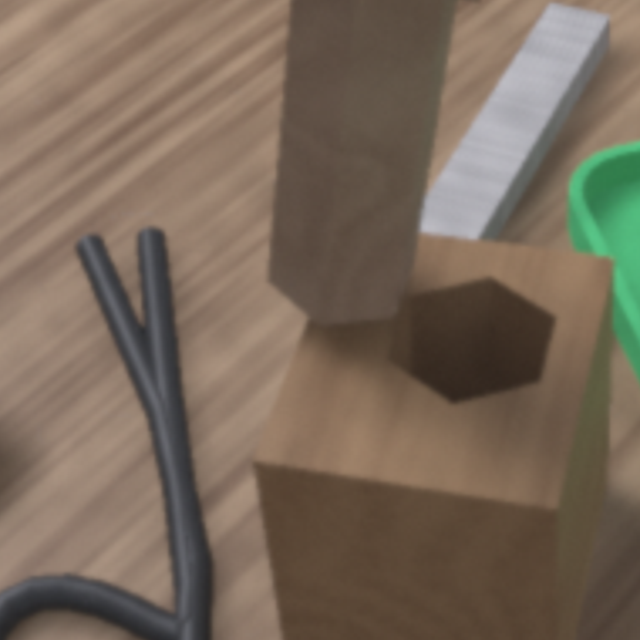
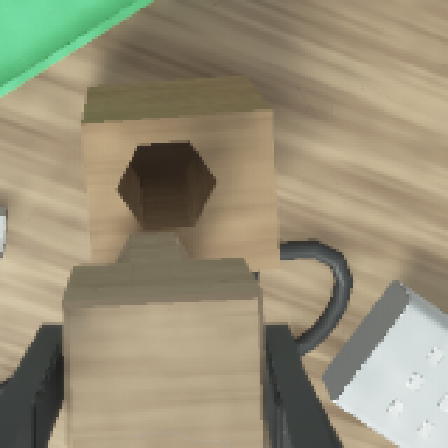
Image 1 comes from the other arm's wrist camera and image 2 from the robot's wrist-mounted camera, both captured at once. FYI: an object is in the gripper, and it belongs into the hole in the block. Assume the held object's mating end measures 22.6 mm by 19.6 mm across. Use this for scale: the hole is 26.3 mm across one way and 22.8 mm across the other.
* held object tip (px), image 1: (341, 272)
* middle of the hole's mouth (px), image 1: (472, 338)
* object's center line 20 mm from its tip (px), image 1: (353, 176)
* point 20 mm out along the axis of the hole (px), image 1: (468, 239)
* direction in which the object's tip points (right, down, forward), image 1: [-0.11, 0.72, 0.68]
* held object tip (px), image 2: (153, 272)
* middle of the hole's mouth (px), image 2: (166, 185)
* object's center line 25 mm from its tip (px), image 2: (155, 294)
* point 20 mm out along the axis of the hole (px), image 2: (170, 209)
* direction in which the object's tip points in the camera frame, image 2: [-0.07, 0.04, 1.00]
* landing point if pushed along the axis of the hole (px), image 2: (152, 265)
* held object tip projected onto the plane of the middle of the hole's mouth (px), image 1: (343, 295)

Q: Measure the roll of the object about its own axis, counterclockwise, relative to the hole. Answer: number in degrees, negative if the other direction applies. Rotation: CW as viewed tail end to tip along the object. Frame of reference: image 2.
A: -2

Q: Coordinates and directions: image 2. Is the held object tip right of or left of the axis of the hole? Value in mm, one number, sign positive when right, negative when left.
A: -6.2

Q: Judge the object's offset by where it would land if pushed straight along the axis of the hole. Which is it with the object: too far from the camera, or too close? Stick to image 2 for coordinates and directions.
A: Too far from the camera, 20.6 mm.

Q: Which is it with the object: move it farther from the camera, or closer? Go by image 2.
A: Move it closer to the camera, 20.6 mm.

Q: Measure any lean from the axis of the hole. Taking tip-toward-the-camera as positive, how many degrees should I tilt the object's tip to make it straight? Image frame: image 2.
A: 9 degrees
